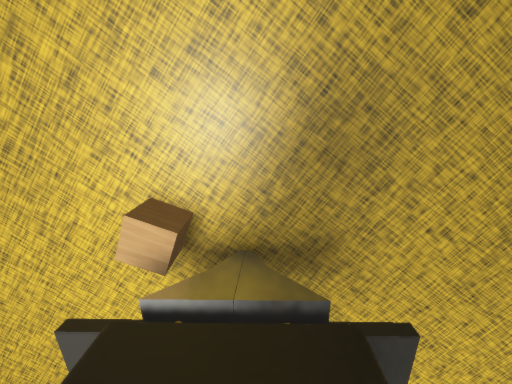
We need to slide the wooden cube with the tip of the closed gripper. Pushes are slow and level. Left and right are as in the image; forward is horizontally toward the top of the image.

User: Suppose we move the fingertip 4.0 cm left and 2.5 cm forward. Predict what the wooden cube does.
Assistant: It slides, and turns counterclockwise by about 20° (seen from above).

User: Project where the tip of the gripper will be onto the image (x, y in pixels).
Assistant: [173, 219]

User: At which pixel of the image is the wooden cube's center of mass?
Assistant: [157, 234]

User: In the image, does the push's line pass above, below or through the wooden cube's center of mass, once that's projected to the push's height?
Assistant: Above it

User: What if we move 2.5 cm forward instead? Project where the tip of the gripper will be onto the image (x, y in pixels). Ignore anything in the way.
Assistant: [245, 220]
